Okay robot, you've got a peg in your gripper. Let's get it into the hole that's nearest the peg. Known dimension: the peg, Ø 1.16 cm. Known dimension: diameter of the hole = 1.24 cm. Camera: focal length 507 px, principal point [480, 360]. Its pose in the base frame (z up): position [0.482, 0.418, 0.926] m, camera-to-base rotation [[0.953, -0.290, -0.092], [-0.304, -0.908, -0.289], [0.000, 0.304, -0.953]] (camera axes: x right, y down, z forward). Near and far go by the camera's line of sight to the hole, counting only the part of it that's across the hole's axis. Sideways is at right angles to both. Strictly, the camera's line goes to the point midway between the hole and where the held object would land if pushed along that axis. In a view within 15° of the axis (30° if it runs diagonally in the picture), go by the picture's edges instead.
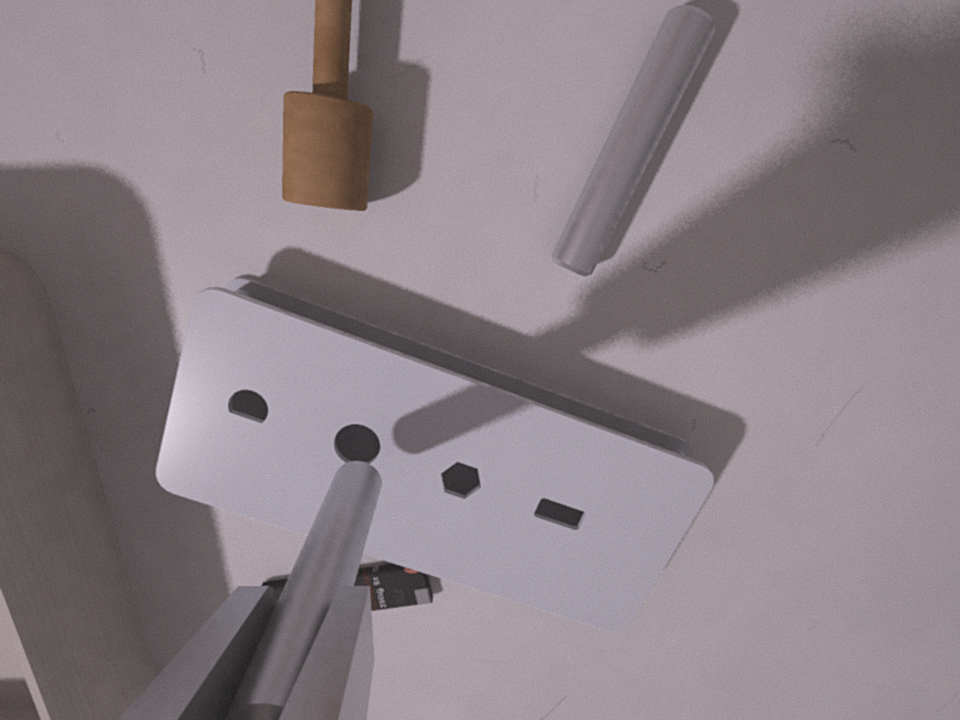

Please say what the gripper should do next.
Swing the peg's rear end 2.0 degrees to the left, pivoting on its leading end. Move the peg 4 mm to the left and 1 mm toward the viewer. Then push it straight in.
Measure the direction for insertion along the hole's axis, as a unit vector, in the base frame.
[0.00, 0.00, -1.00]
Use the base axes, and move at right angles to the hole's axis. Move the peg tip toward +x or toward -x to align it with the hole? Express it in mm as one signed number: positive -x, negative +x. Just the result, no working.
2
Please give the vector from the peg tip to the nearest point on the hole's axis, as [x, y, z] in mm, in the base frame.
[-2.0, 3.8, 0.0]
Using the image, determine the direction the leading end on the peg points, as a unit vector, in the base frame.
[-0.01, 0.05, -1.00]
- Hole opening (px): [357, 445]
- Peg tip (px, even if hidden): [359, 478]
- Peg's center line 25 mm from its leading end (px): [333, 549]
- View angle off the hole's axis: 30.1 degrees
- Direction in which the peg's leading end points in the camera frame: [-0.02, -0.34, 0.94]
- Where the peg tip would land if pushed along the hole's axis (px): [369, 455]
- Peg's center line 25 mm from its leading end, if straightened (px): [330, 545]
